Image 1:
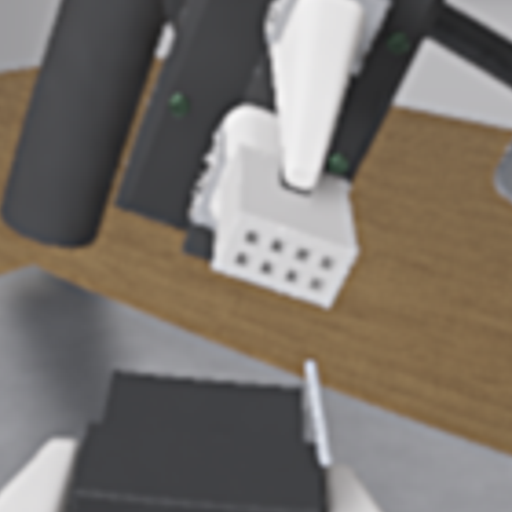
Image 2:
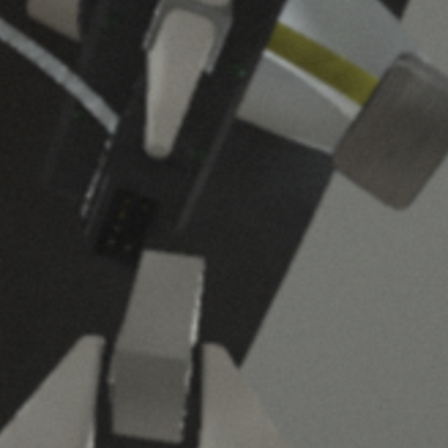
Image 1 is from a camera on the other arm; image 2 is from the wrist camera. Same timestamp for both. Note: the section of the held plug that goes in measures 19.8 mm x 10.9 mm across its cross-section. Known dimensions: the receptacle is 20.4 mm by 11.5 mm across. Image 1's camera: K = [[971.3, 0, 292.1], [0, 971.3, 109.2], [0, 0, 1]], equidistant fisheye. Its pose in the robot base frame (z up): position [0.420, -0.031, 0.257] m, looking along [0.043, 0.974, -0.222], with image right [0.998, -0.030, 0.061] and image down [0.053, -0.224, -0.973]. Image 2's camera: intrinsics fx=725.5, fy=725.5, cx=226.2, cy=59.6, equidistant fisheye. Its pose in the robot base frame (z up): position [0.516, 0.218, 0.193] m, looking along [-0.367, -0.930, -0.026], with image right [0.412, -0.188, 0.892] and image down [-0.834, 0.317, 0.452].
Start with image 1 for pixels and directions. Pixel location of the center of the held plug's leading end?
[285, 261]

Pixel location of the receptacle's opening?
[204, 423]

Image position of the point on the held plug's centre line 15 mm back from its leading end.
[283, 218]

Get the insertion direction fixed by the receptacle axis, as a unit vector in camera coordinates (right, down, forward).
[0.02, 0.42, -0.91]

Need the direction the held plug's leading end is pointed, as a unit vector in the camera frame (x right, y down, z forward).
[0.02, 0.35, -0.94]

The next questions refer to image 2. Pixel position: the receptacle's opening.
[127, 229]

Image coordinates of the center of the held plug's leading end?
[171, 294]

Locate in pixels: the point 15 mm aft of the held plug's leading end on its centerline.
[159, 349]

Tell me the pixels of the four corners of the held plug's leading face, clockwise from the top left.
[144, 249], [204, 257], [195, 334], [140, 327]

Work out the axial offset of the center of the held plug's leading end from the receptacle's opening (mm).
28.9

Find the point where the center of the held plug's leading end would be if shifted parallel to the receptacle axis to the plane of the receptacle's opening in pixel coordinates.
[179, 206]

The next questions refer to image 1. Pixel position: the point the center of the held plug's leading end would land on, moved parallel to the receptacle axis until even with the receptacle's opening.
[287, 381]

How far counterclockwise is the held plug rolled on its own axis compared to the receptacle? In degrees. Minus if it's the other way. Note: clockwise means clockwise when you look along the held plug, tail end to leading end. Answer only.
15.8

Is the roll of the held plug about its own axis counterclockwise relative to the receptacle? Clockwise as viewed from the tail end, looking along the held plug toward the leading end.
Yes

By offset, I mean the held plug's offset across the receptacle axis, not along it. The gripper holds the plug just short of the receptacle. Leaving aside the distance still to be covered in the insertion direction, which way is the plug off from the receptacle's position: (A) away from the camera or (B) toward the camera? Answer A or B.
B

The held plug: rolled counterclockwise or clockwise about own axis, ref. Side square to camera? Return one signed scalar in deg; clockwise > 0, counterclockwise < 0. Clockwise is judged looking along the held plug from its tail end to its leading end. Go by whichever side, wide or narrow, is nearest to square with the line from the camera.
-23.7

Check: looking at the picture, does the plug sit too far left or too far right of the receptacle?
Too far right

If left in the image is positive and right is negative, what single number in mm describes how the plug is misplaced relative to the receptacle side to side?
-11.0 mm

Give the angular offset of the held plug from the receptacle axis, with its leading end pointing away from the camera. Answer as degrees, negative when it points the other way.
-4.2

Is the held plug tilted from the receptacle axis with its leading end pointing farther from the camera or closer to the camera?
Closer
